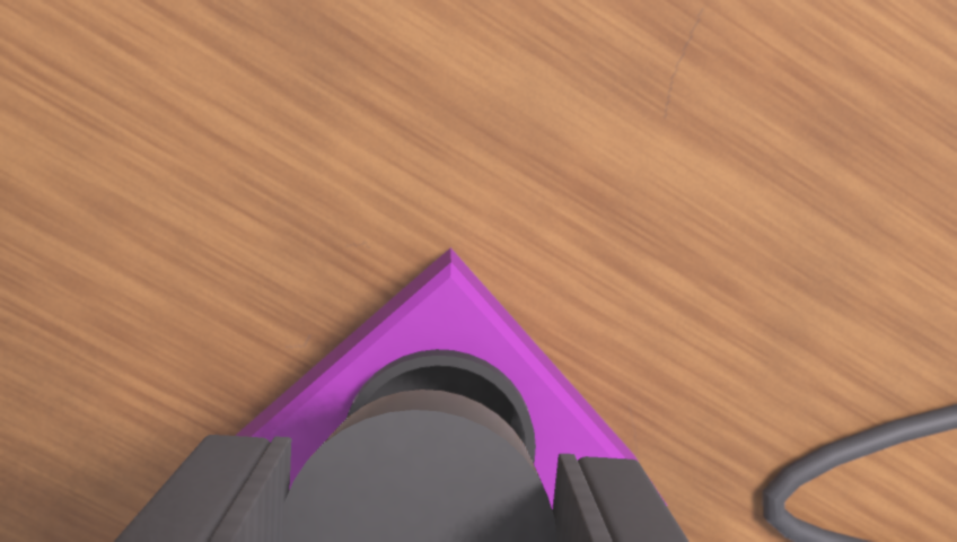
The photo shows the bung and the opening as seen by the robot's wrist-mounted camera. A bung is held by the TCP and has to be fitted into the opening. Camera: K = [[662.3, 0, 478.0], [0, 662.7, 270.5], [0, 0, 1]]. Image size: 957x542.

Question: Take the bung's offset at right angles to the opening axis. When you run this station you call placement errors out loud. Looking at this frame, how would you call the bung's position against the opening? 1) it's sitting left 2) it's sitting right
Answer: 1
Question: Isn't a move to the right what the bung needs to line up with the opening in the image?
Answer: Yes
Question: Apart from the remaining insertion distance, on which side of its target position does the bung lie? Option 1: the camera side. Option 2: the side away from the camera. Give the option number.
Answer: 1
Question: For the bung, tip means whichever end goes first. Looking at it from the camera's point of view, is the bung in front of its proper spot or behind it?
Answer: front
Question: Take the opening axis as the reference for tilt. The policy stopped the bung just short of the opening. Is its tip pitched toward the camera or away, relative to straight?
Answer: Its tip is pitched away from the camera.
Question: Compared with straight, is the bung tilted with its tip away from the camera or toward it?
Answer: It's tilted with its tip away from the camera.
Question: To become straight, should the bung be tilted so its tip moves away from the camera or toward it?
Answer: It should be tilted so its tip moves toward the camera.
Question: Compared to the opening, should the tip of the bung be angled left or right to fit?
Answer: Left.
